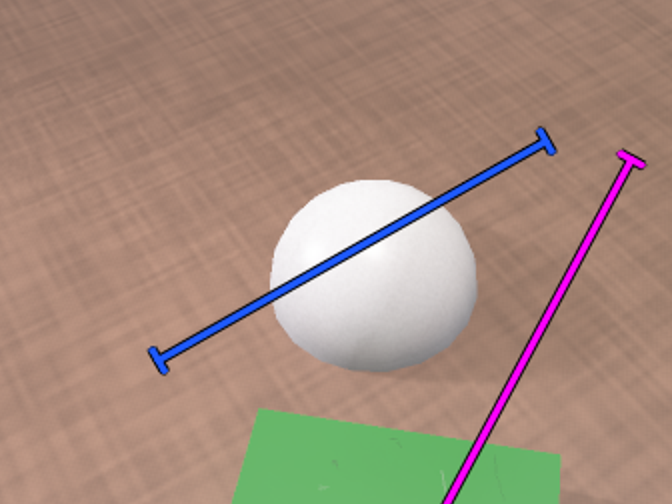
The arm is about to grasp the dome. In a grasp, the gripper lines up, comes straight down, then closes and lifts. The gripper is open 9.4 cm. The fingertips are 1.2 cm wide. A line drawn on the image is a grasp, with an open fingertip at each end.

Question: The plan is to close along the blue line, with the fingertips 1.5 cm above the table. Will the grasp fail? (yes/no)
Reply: yes
